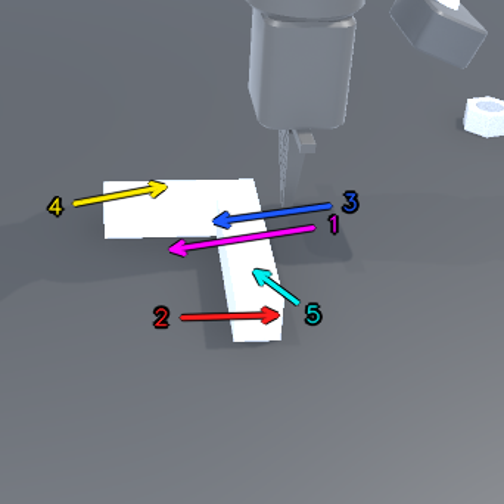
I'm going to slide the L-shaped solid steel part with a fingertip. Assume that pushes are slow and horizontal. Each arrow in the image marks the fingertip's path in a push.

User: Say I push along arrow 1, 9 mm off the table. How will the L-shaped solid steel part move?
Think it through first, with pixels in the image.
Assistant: The push goes from (313, 227) to (171, 249).
In the image, it goes mostly left.
The center of mass is at (213, 236). Projected to the push's height, it's at (213, 242).
The push's line passes through the center of mass.
Pushing left, through the center of mass, slides it with almost no turn.
Answer: It slides along with almost no turn.
